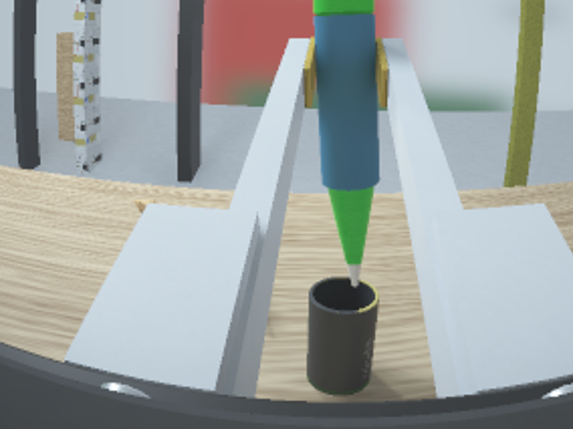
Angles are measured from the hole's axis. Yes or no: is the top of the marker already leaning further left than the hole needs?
yes
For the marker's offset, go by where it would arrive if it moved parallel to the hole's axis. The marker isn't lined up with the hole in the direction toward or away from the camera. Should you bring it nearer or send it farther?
Farther
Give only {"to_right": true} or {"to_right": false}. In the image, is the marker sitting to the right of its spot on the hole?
{"to_right": true}
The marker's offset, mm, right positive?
4 mm
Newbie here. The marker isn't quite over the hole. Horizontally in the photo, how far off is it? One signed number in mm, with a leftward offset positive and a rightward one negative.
-4 mm
